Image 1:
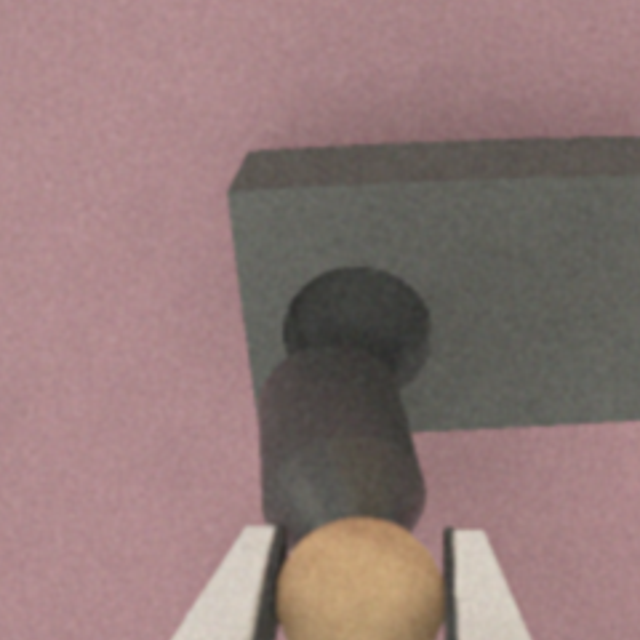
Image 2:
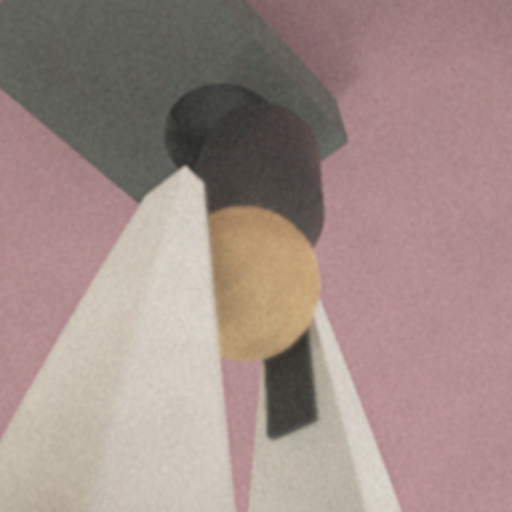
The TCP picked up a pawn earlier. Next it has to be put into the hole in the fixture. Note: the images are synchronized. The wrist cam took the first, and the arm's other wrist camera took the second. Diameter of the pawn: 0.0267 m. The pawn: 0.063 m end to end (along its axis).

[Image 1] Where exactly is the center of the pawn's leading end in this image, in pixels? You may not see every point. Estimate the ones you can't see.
(329, 406)

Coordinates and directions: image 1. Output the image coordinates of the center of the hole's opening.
(357, 335)

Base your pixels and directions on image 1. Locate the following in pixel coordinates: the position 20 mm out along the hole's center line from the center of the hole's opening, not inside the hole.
(353, 389)

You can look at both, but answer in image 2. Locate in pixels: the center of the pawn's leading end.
(262, 157)

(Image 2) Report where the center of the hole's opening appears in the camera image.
(222, 136)

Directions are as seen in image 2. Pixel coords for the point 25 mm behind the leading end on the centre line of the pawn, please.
(254, 207)

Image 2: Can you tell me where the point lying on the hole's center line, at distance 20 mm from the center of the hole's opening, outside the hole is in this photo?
(218, 179)

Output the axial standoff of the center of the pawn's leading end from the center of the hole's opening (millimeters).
12.5

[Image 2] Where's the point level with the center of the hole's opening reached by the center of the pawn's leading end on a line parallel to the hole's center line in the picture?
(261, 132)

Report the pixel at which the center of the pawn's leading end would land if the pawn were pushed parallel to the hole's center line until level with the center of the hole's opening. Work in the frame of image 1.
(333, 373)

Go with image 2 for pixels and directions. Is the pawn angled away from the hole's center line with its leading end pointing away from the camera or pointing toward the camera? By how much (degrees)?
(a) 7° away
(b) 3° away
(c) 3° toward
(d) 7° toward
a

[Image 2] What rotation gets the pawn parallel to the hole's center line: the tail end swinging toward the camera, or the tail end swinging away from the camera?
away

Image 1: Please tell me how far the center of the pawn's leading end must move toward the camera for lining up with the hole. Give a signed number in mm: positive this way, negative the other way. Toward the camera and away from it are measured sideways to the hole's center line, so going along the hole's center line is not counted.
8.8
